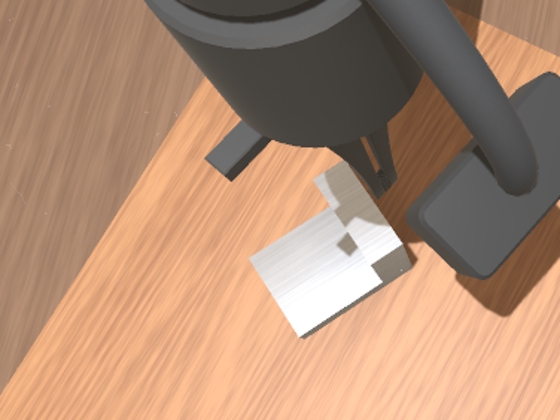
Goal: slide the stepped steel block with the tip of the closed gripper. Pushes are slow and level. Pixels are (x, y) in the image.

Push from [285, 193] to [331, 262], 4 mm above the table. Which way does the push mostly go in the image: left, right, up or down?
down

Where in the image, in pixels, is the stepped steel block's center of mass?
[347, 244]

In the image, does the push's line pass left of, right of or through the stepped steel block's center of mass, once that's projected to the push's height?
Left of it

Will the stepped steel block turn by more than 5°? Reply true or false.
true
